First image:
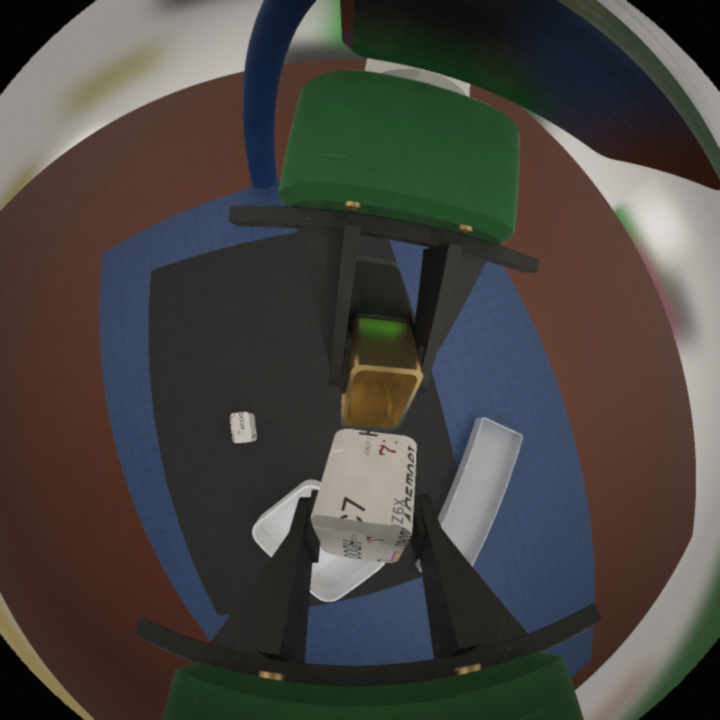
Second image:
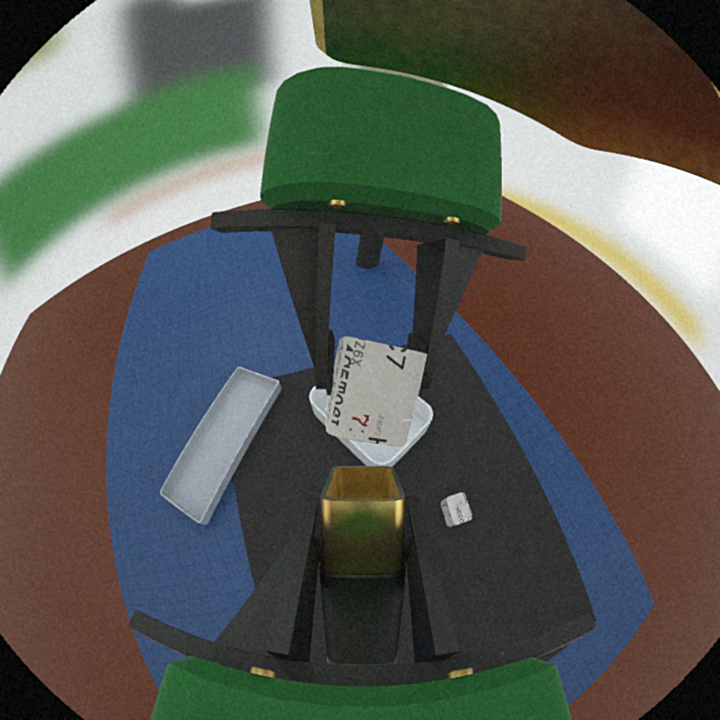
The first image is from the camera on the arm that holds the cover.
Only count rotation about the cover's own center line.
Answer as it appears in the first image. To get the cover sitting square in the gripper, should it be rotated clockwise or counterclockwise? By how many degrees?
Counterclockwise, 2 degrees
